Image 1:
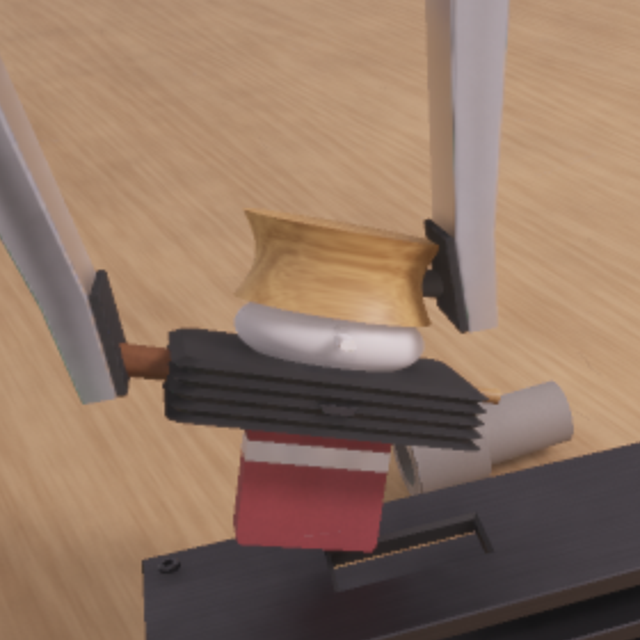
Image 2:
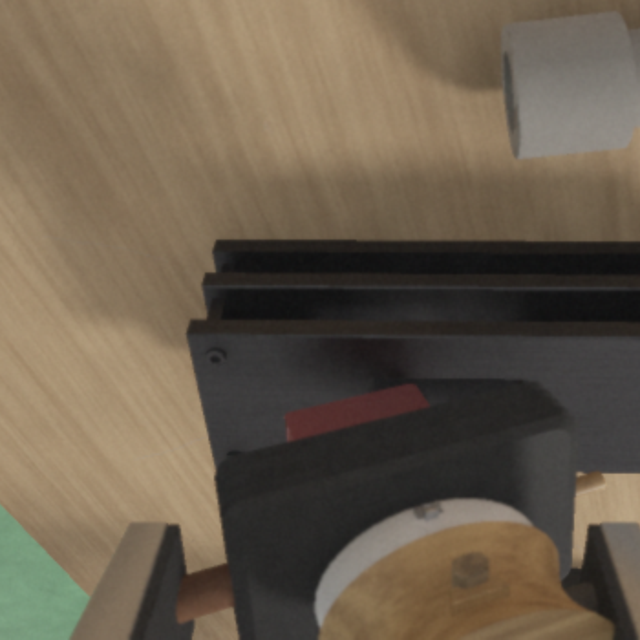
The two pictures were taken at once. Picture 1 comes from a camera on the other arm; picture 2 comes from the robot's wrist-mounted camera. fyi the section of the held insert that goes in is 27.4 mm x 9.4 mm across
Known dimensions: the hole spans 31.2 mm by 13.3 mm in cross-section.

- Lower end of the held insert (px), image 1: (304, 540)
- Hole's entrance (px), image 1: (408, 550)
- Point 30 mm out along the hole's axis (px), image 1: (386, 430)
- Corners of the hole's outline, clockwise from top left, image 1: (329, 550), (473, 515), (488, 550), (339, 588)
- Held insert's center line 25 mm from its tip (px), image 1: (320, 422)
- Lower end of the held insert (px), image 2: (351, 416)
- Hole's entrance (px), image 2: (447, 402)
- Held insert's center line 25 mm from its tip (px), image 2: (392, 498)
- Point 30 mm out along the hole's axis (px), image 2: (456, 535)
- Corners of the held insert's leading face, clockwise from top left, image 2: (286, 412), (410, 383), (411, 419), (290, 450)
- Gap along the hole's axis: 6.4 mm
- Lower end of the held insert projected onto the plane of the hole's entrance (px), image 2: (352, 391)
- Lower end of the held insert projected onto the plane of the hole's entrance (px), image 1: (310, 565)

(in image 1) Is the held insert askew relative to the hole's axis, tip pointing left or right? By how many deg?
Left, 19°

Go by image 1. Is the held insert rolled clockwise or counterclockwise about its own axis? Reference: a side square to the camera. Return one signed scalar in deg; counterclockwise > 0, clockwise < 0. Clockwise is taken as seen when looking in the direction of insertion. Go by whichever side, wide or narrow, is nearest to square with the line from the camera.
+9

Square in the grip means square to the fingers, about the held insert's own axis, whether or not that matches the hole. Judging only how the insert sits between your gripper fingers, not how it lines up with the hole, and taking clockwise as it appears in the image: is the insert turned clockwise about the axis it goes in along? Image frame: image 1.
No

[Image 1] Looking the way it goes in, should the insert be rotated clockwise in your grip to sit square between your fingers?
Yes

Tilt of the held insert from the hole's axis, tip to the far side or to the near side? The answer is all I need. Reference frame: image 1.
Near side

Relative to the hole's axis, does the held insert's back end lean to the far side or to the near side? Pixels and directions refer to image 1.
Far side

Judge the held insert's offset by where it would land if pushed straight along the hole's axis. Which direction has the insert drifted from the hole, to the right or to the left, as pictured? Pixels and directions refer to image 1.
It has drifted to the left.

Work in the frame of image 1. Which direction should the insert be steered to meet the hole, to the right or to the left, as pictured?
It should be steered to the right.
